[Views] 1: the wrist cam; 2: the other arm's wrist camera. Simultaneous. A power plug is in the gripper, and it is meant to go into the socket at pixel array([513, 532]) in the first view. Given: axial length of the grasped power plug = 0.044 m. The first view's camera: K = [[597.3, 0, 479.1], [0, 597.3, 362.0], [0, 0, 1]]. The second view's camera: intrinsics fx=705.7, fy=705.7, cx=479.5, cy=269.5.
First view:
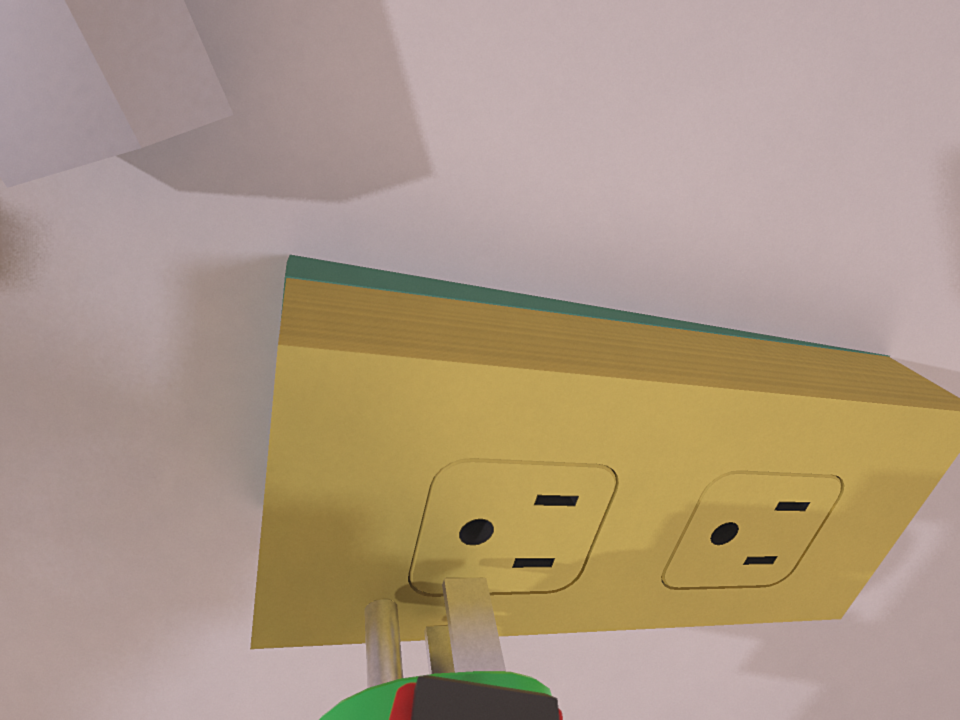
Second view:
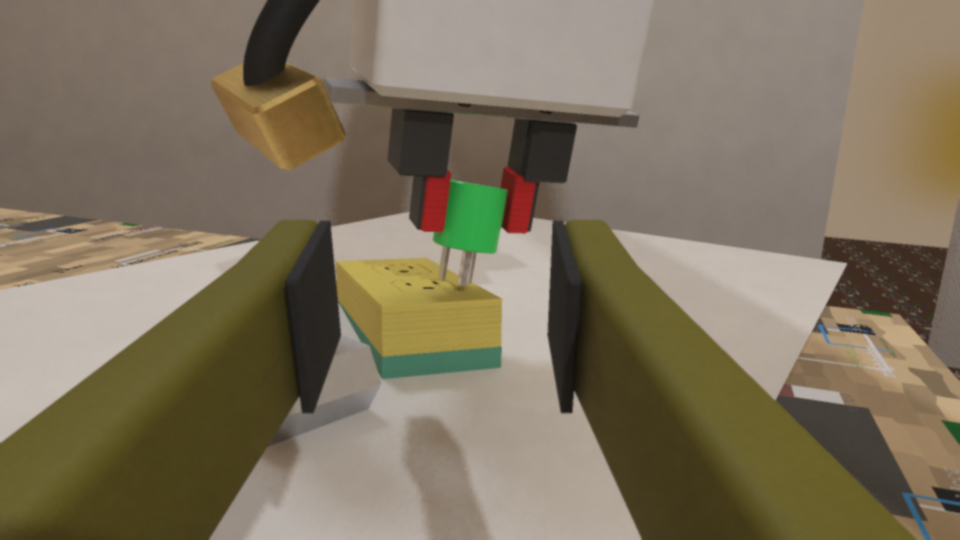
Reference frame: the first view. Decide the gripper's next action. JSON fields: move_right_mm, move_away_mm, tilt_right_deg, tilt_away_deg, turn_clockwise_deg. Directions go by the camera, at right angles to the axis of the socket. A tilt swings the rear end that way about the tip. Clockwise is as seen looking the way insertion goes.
{"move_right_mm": 16.1, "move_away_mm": -5.8, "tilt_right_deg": 4, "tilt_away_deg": -8, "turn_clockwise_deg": 0}

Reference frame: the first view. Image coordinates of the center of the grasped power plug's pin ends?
x=420, y=604

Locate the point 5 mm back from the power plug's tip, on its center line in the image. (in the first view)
x=424, y=636

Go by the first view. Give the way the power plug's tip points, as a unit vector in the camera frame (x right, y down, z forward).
[-0.18, -0.61, 0.77]

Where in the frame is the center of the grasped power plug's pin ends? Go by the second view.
x=458, y=283

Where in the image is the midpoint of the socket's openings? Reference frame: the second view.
x=424, y=285

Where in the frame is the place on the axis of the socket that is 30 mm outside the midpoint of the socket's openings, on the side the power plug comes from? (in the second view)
x=425, y=219

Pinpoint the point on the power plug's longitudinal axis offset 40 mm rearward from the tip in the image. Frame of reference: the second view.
x=473, y=194

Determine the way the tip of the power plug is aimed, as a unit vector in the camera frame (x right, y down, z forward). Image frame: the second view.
[-0.17, 0.98, 0.12]

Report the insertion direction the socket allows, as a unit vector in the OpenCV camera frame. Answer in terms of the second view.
[-0.02, 0.99, 0.17]

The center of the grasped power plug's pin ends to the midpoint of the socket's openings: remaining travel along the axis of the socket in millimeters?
2.7 mm

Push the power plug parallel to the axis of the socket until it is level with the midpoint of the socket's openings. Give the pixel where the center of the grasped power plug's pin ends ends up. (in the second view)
x=458, y=289

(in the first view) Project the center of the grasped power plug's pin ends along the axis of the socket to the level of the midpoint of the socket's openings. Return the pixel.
x=417, y=589
